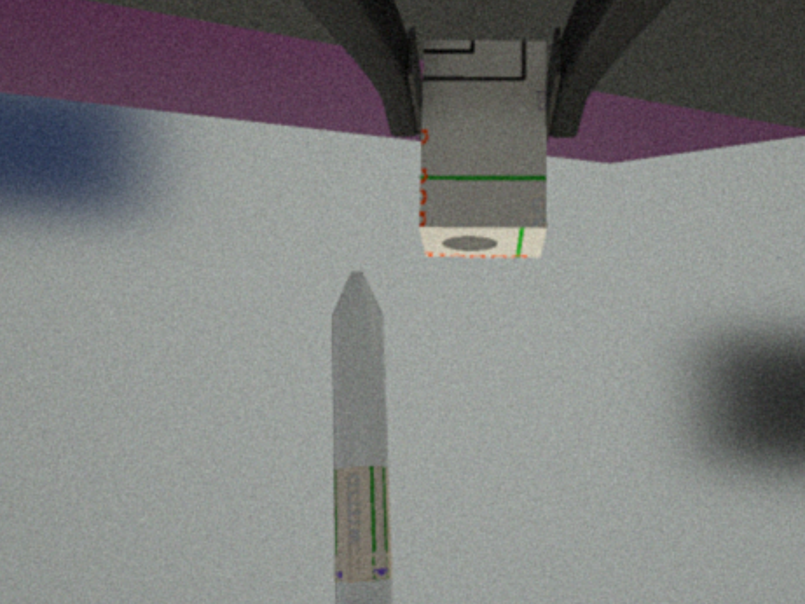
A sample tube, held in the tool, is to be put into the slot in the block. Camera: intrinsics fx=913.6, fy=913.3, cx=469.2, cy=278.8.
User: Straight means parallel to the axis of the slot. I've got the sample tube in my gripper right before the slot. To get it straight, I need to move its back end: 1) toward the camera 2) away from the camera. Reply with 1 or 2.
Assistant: 2

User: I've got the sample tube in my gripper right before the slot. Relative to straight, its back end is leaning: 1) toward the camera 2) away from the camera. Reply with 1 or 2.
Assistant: 1

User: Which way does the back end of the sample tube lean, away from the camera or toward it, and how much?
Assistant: Toward the camera, 6 degrees.

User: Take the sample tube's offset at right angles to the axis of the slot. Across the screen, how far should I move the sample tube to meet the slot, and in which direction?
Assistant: 21.2 mm to the right

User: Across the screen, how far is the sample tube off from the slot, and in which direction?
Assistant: 21.2 mm to the left

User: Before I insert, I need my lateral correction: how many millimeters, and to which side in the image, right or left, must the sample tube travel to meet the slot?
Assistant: 21.2 mm, right

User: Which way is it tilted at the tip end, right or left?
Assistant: left
